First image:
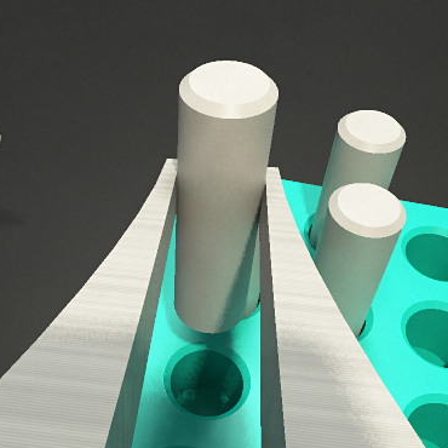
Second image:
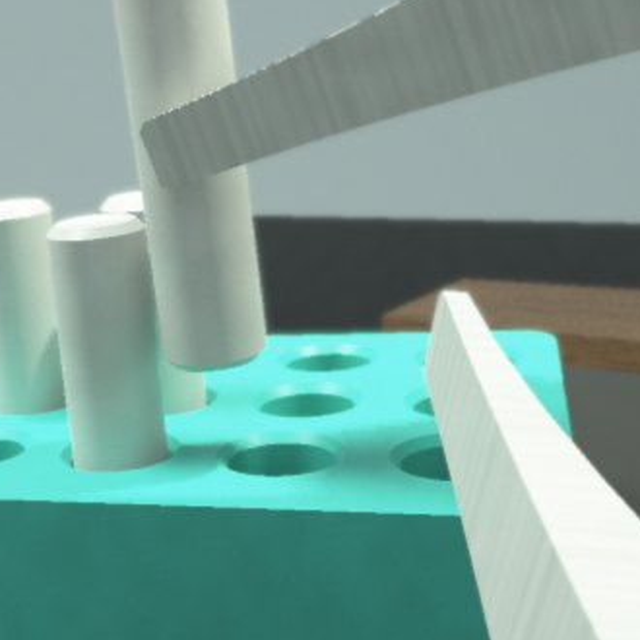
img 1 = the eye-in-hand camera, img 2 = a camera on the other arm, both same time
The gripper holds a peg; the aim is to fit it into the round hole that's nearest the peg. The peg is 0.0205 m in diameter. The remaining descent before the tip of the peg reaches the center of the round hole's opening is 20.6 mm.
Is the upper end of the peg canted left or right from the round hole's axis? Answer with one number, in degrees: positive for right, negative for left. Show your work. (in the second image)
Tip at (216,359)
50 mm back along its center line: (183,107)
If it were straight, that would be at (195,105)
The difference has a component of 12.0 px left
At about 5.34 px/mm, that's 12.0 / 5.34 = 2.2 mm
Its upper end leans asin(2.2 / 50) = 3° that way, so its tip points right
Answer: -3
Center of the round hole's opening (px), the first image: (207,378)
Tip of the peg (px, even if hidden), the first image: (209,307)
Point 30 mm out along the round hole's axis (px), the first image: (212,322)
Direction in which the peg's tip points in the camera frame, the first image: [0.00, 0.72, 0.69]
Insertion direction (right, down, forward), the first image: [0.00, 0.69, 0.72]
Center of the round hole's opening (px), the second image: (280,452)
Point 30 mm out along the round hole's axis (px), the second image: (270,309)
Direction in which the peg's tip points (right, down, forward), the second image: [0.16, 0.96, 0.25]
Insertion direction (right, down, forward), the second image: [0.11, 0.96, 0.25]
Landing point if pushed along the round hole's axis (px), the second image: (225,456)
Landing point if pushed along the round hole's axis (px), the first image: (206,346)
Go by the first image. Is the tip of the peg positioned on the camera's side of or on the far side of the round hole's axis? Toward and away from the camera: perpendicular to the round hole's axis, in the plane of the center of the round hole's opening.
Far side
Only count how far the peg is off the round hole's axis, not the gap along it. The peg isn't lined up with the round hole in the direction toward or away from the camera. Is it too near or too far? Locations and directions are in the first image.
Too far
